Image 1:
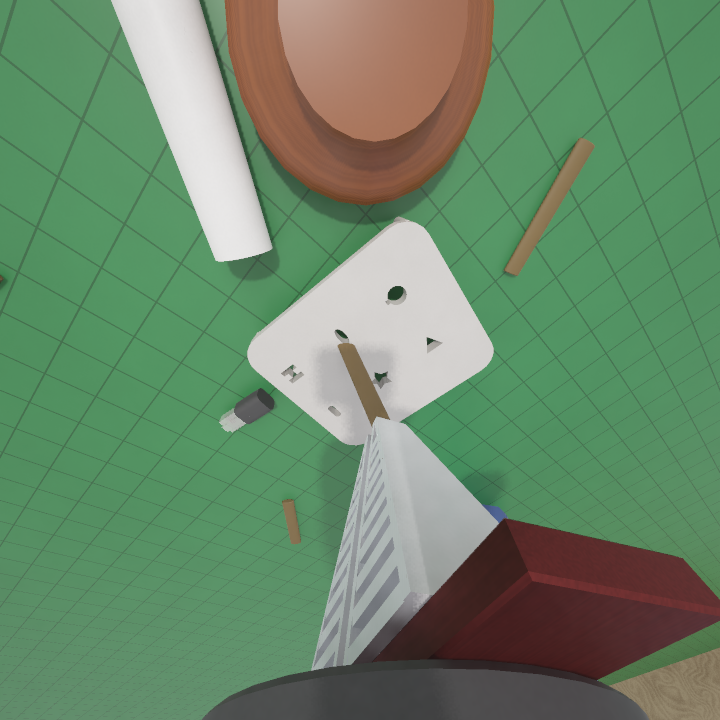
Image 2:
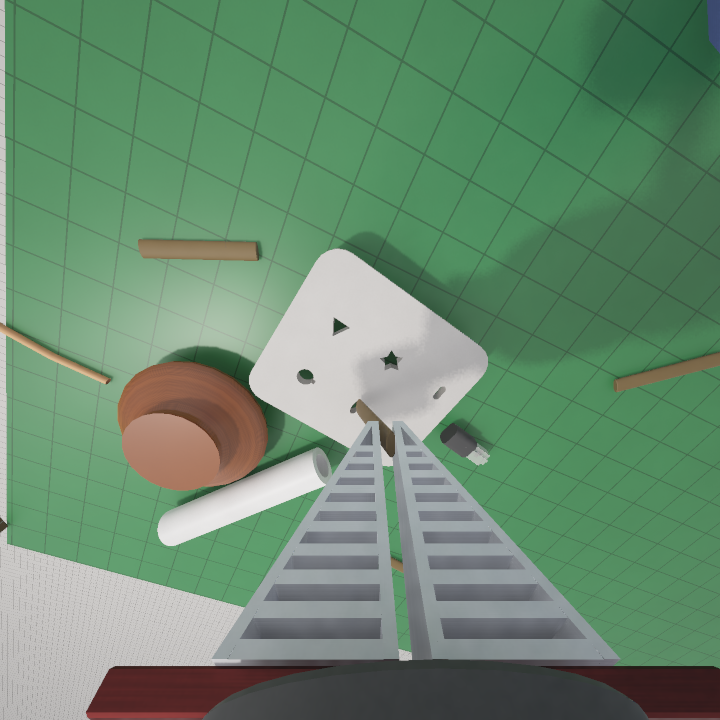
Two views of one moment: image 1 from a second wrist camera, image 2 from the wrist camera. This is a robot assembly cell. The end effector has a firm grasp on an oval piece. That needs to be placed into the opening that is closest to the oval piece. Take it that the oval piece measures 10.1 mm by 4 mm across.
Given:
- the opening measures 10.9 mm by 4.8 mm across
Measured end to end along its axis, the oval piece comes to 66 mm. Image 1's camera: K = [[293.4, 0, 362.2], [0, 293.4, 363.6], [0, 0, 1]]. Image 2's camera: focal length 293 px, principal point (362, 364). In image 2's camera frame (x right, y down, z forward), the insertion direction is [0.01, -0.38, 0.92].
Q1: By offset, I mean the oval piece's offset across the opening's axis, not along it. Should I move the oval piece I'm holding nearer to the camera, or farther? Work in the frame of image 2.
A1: I should move it farther.
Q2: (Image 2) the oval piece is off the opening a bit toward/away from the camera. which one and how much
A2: toward, 3 mm
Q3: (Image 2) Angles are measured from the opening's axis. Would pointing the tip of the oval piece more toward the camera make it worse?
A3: No
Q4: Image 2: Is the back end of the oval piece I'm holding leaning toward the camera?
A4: Yes.
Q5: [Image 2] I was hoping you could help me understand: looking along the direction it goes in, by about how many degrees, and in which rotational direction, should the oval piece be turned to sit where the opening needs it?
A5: 34° clockwise
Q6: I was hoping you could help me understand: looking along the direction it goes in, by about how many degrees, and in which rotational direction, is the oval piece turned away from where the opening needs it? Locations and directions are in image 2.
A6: 34° counterclockwise
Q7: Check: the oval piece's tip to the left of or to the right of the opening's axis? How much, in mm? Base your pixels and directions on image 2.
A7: 2 mm right
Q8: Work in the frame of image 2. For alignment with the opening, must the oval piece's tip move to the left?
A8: Yes
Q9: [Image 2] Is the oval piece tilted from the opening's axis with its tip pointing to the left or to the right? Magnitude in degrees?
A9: 10° left
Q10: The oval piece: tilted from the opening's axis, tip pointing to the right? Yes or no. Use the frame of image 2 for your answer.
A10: No
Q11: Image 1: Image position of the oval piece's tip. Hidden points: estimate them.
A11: (345, 345)
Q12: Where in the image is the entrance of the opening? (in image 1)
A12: (342, 336)
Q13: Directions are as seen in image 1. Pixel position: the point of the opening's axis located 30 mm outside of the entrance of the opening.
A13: (345, 366)
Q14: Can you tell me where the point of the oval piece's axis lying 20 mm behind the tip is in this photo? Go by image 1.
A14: (358, 373)
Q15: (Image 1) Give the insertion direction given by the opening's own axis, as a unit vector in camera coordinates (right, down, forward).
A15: [-0.11, -0.51, 0.85]
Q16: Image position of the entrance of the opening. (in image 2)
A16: (355, 407)
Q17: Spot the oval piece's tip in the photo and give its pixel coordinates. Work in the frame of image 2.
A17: (359, 407)
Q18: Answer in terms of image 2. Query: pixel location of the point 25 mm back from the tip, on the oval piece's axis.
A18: (368, 417)
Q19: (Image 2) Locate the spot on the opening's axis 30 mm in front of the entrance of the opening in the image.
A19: (354, 437)
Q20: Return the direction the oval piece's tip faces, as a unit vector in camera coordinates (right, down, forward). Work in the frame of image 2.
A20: [-0.19, -0.07, 0.98]
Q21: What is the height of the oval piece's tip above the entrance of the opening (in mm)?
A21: 4
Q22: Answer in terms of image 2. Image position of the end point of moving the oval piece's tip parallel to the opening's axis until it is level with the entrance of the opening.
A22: (359, 403)
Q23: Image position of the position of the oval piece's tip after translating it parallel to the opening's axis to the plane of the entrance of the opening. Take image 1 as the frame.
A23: (345, 341)
